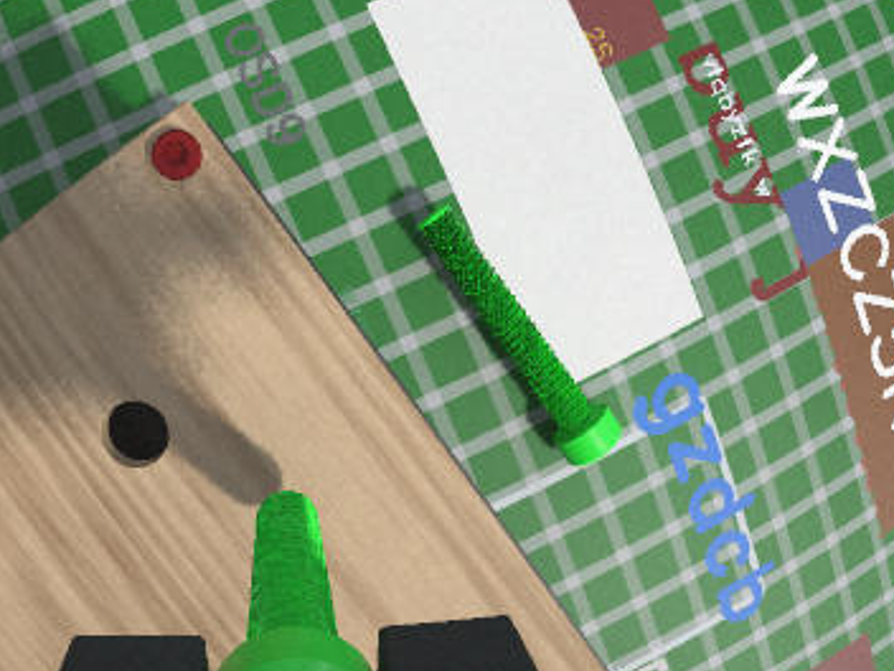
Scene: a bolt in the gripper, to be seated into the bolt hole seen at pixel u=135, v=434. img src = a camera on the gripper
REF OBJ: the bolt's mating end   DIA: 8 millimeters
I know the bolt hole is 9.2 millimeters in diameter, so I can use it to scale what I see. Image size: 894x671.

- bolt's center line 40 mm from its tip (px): x=292, y=650
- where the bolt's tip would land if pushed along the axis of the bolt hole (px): x=286, y=504
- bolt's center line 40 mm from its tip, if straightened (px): x=292, y=652
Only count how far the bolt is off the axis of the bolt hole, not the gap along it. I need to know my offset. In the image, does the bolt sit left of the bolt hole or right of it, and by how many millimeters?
Right of it, 20 mm
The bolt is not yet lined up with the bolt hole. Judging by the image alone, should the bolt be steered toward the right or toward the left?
Toward the left
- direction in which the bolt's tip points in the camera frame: [0.02, 0.01, 1.00]
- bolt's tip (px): x=287, y=518
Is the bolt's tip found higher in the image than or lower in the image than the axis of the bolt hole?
lower
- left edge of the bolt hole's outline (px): x=101, y=433
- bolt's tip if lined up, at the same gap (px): x=126, y=445
